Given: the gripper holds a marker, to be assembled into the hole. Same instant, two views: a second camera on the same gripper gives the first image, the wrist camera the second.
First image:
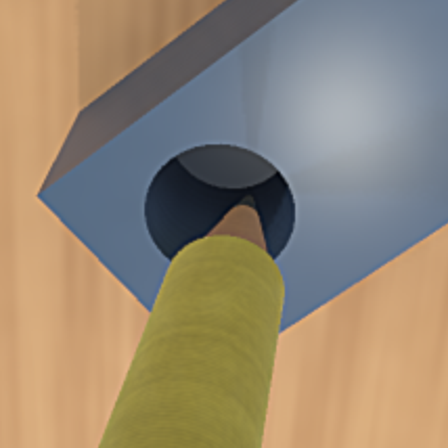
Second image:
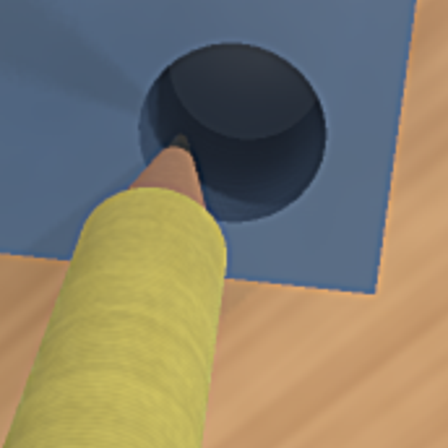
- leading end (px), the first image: (248, 200)
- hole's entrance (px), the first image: (220, 213)
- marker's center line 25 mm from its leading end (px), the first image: (224, 289)
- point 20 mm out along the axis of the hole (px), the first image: (209, 290)
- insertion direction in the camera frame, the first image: [-0.03, -0.44, 0.90]
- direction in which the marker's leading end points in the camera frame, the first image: [0.03, -0.38, 0.92]
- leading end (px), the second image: (180, 140)
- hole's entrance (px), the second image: (232, 134)
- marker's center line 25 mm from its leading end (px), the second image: (152, 253)
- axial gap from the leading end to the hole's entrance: 3 mm
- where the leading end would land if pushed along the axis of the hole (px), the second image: (183, 131)
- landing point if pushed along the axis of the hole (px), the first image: (249, 190)
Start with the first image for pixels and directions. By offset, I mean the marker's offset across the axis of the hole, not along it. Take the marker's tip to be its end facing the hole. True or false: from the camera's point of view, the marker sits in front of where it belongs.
True
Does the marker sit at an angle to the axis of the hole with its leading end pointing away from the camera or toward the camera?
away
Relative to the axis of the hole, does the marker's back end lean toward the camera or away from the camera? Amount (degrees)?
3 degrees toward
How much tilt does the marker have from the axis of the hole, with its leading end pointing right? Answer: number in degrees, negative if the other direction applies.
4
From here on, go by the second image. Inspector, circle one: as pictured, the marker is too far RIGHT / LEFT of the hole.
Left
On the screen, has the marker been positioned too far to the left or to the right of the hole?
It has been positioned too far to the left.
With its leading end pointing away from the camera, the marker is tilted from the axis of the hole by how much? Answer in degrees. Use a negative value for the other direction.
-5
